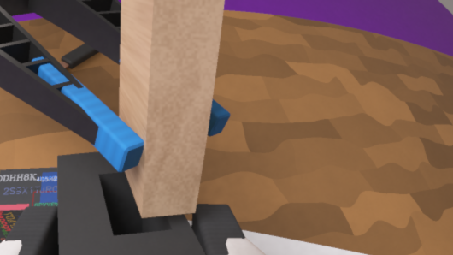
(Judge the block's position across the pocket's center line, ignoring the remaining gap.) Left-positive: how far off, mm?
-5.8 mm

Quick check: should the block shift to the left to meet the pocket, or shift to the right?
It should shift to the left.

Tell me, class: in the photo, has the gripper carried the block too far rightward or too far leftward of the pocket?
It has carried it too far rightward.

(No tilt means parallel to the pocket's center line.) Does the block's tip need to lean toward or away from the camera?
It needs to lean toward the camera.

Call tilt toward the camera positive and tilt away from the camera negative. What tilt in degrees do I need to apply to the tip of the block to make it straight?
+4°

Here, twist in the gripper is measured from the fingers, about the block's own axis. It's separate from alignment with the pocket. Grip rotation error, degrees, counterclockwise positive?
-31°

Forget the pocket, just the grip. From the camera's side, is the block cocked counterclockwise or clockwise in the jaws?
clockwise

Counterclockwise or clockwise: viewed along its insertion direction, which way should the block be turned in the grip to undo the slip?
It should be turned counterclockwise in the grip.
